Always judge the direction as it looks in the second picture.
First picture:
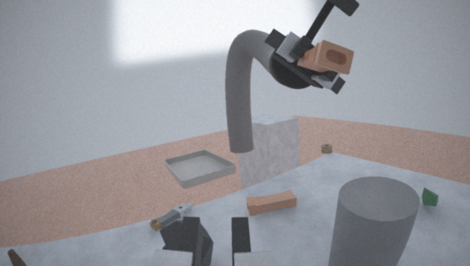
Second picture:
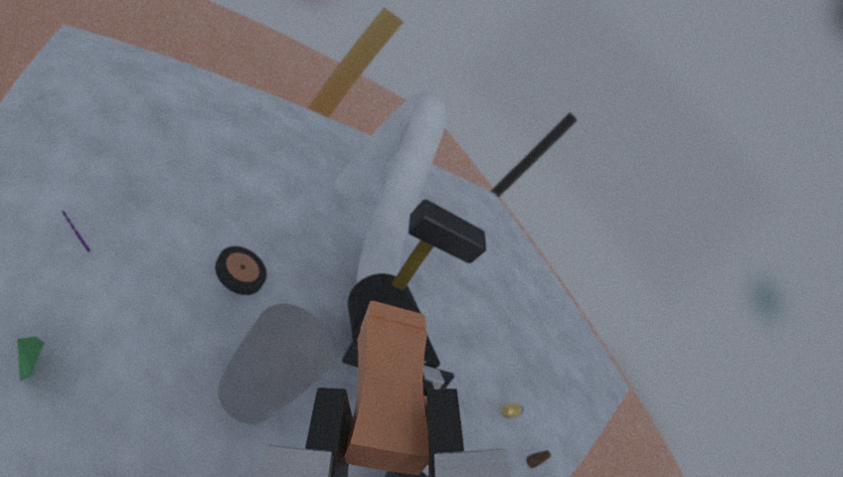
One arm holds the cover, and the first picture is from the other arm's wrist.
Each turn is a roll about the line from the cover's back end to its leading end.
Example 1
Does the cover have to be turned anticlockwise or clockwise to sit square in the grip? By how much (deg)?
anticlockwise, 20°
